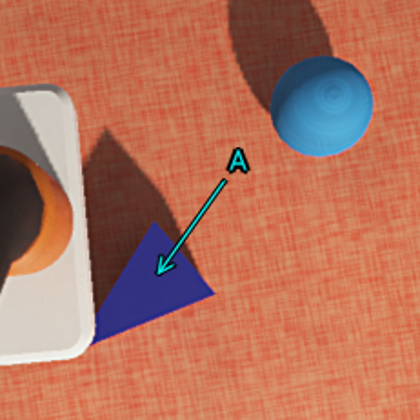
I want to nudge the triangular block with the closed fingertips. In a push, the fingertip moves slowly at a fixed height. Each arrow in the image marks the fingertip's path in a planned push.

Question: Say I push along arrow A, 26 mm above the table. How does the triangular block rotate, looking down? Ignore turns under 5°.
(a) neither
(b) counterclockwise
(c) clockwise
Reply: a
